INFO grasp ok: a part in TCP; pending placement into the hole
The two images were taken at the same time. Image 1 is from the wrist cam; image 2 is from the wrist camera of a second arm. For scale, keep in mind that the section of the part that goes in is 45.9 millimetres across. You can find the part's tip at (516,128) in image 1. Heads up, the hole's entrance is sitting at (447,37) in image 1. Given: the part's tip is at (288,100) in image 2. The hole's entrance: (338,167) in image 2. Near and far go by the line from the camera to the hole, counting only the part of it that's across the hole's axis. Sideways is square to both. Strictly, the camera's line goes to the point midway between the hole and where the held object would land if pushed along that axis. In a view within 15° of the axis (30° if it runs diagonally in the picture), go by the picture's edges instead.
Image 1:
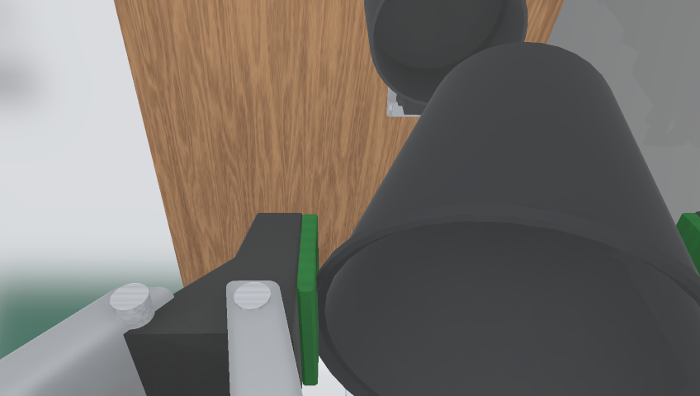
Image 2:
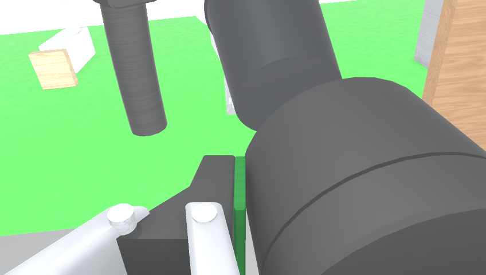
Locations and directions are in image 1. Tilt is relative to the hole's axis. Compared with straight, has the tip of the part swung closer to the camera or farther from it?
farther

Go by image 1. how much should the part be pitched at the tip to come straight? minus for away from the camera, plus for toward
+10°

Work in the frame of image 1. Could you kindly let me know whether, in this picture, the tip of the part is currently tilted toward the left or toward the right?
The tip is tilted toward the right.

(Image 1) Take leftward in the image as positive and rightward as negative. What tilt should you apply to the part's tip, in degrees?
15°

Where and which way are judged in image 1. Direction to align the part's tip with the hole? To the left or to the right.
Left

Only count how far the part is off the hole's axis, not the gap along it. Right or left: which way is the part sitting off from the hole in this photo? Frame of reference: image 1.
right

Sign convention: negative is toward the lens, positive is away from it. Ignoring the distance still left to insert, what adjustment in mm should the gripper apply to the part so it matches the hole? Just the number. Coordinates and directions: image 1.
-5
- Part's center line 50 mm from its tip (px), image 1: (504,271)
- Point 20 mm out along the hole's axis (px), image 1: (459,64)
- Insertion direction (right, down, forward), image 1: [-0.03, -0.66, 0.75]
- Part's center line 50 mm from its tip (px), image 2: (267,29)
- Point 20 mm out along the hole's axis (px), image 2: (315,128)
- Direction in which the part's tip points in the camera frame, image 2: [0.13, 0.79, -0.60]
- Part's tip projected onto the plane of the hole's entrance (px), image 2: (336,189)
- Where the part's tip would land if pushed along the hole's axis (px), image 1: (470,39)
